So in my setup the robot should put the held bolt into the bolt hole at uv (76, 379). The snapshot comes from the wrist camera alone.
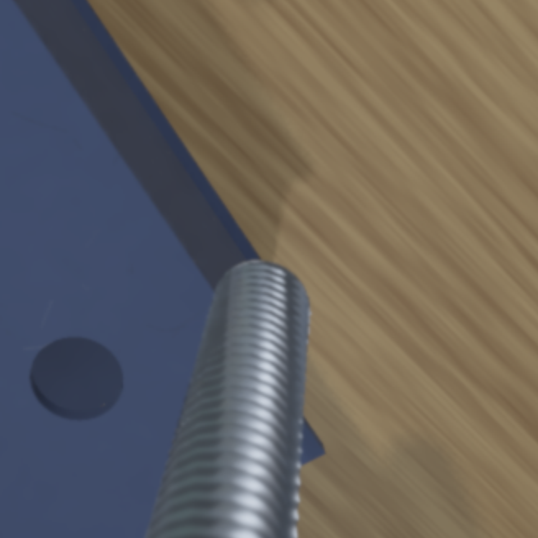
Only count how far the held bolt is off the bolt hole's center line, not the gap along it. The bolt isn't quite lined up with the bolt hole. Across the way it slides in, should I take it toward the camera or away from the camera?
away

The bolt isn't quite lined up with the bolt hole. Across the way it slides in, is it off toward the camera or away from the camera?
toward

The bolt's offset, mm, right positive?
24.2 mm

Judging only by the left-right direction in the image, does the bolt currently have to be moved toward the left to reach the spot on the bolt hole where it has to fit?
Yes

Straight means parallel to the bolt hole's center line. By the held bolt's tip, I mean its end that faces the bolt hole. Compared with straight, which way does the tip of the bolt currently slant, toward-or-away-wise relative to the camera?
Away from the camera

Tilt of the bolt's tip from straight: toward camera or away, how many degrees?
Away, 2°

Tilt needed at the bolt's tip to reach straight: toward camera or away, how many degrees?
Toward, 2°

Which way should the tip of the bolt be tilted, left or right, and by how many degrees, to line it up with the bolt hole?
Left, 10 degrees

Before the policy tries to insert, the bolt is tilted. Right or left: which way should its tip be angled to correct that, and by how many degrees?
Left, 10 degrees
